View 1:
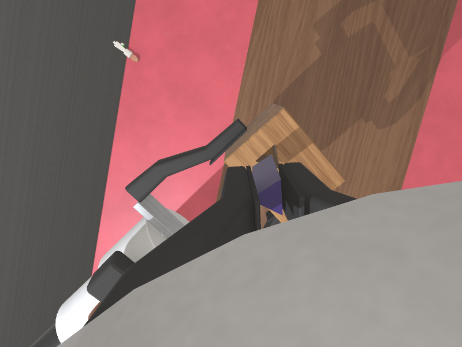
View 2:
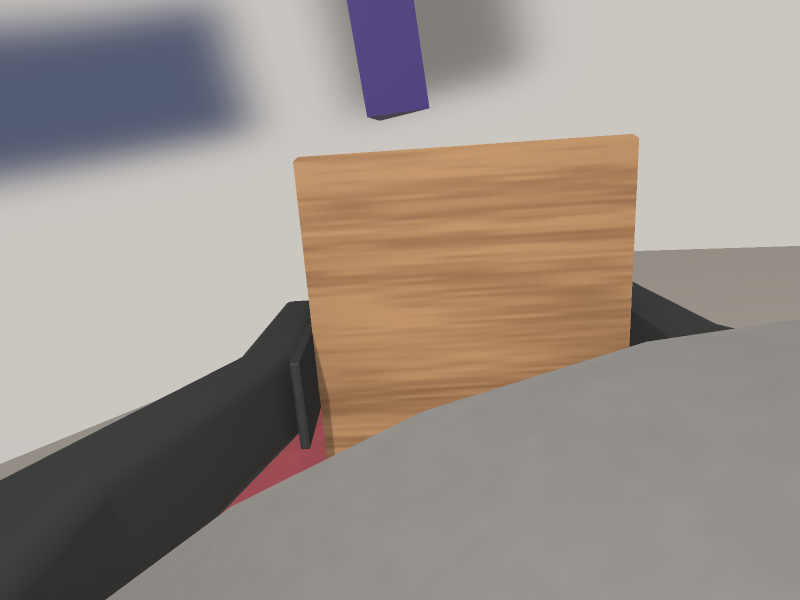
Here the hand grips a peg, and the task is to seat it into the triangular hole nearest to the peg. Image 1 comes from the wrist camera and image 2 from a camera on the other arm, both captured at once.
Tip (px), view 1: [265, 165]
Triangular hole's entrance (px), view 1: [270, 158]
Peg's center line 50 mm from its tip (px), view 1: [268, 186]
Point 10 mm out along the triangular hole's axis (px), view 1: [272, 161]
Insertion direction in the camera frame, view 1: [0.02, -0.26, 0.96]
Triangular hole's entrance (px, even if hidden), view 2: [395, 152]
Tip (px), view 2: [392, 115]
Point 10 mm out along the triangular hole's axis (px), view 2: [392, 101]
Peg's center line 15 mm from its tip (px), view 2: [378, 32]
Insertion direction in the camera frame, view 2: [0.07, 0.97, 0.25]
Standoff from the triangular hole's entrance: 7.0 mm
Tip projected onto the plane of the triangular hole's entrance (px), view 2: [394, 152]
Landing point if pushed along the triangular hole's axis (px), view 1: [264, 162]
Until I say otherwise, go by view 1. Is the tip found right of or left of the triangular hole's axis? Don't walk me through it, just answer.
Left
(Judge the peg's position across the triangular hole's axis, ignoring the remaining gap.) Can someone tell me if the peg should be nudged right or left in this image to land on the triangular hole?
It should be nudged right.
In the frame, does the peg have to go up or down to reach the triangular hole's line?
It has to go up in the frame.
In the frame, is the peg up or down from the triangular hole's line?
It's down from the line in the frame.
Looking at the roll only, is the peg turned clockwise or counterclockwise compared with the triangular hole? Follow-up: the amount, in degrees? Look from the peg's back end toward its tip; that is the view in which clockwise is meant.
Clockwise, 8 degrees
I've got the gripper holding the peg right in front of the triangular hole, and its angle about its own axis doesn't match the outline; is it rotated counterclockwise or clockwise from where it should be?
It's rotated 8° clockwise from where it should be.
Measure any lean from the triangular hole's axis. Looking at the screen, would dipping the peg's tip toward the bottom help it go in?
No
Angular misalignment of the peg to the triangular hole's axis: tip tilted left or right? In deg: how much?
Right, 4 degrees
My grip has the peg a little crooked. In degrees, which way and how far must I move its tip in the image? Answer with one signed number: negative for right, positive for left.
4°
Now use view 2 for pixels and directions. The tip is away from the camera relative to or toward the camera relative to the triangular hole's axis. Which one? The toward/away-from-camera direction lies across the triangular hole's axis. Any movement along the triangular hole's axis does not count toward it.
Toward
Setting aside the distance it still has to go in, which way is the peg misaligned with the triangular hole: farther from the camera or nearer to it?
Nearer
